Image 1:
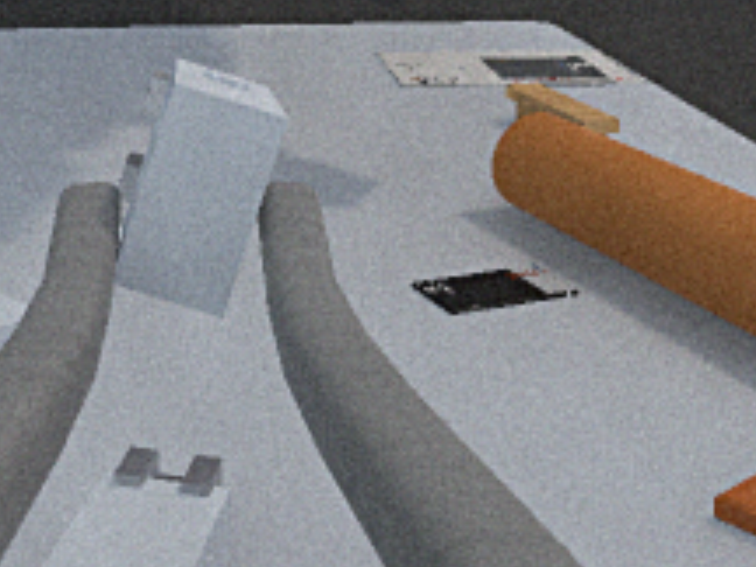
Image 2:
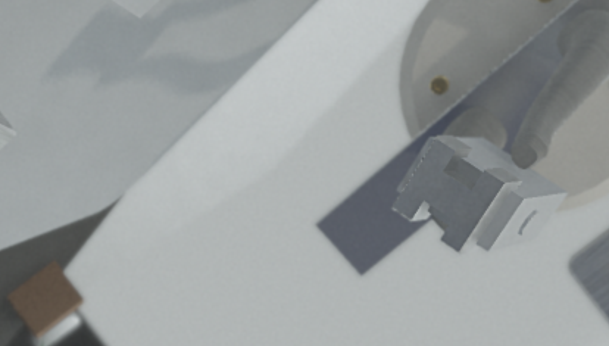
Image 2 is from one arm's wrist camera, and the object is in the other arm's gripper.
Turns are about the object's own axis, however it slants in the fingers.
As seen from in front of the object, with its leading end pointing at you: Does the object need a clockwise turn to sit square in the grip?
Yes

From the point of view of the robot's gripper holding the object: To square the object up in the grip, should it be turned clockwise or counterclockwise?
Counterclockwise

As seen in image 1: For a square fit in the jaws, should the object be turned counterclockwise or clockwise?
Counterclockwise

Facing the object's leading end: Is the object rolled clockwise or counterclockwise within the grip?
Counterclockwise
